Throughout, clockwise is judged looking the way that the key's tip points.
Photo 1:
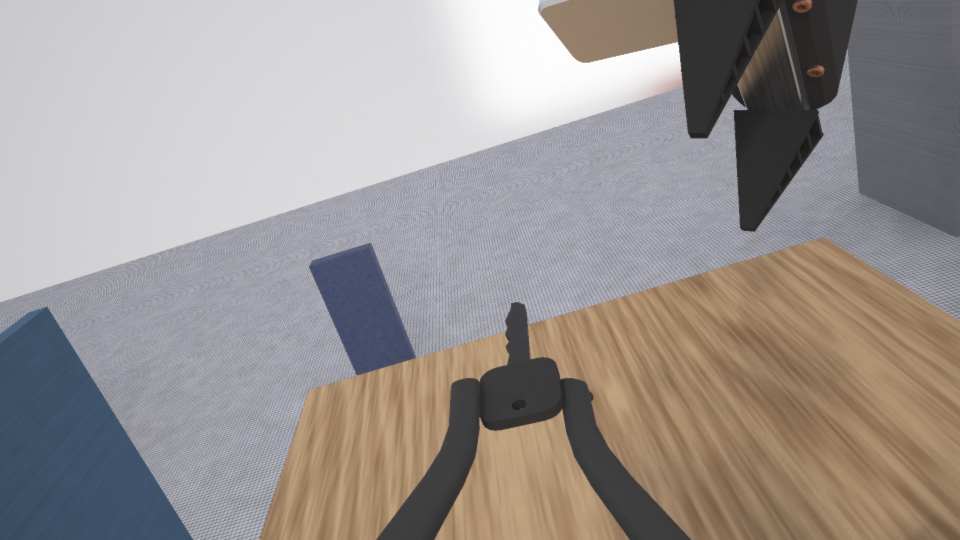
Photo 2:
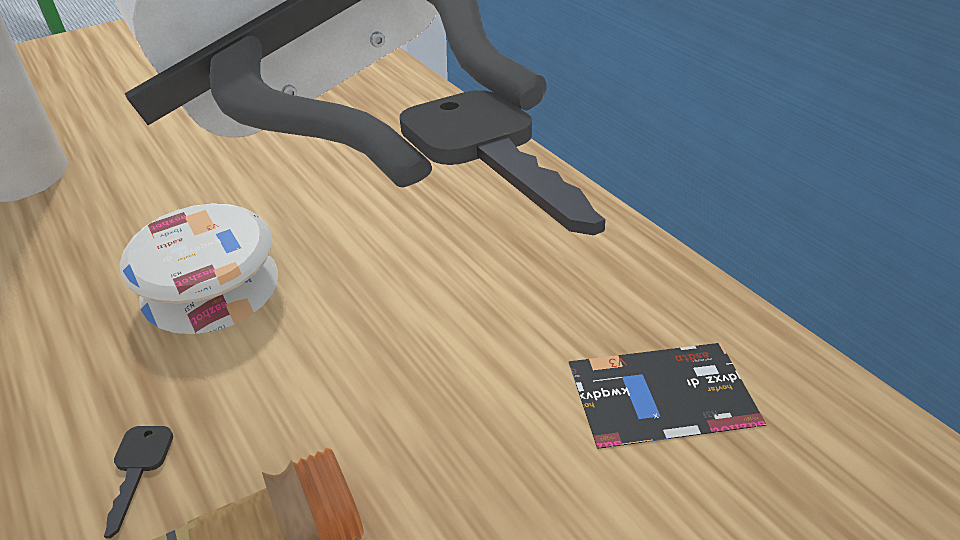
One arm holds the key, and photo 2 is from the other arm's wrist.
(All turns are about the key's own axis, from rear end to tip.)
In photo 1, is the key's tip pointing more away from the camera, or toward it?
away

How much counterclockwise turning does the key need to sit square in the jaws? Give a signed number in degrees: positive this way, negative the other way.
-17
